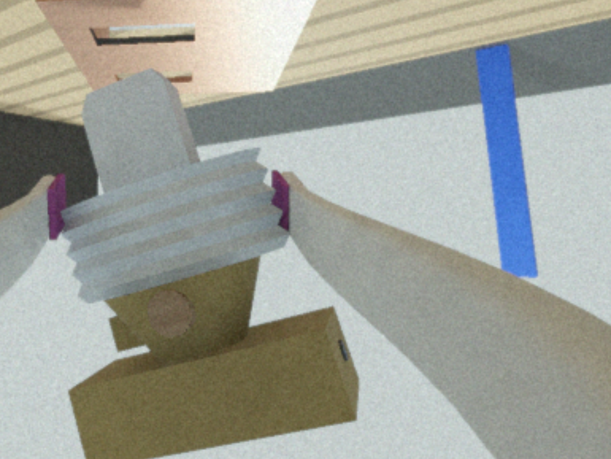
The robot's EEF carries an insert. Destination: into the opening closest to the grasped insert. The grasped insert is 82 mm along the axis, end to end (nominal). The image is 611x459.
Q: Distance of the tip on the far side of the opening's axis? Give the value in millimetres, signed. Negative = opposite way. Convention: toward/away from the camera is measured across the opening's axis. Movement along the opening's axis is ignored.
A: 1.1

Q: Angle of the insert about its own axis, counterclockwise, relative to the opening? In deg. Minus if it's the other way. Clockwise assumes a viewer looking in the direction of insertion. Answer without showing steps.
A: 16

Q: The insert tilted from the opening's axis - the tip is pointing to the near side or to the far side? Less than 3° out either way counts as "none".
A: none

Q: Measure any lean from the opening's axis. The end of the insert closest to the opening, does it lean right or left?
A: It leans left.

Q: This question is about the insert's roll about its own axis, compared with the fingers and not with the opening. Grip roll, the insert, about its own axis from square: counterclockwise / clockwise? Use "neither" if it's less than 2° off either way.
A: counterclockwise

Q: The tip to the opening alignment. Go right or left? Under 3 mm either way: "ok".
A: right

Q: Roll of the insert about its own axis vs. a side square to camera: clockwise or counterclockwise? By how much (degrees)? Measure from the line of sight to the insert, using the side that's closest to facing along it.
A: 18° counterclockwise

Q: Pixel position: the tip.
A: (124, 83)

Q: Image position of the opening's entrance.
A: (143, 35)

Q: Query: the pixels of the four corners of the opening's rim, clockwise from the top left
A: (88, 28), (195, 23), (195, 41), (97, 45)

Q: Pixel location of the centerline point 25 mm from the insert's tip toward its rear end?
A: (153, 180)

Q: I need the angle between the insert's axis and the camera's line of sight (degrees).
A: 74

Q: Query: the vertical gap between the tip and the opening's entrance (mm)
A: 12.2

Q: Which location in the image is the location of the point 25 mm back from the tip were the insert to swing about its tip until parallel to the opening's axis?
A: (125, 184)

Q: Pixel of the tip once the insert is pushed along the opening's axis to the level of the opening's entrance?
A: (123, 36)
